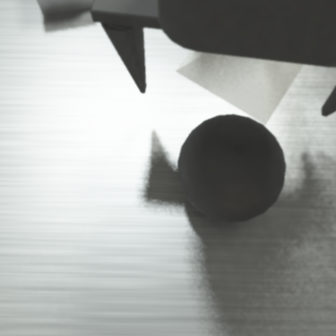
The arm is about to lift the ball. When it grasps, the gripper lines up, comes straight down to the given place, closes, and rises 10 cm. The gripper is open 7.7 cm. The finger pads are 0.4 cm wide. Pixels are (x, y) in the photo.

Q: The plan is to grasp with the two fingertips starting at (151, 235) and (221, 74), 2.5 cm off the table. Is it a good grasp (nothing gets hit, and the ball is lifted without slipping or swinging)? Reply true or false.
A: false
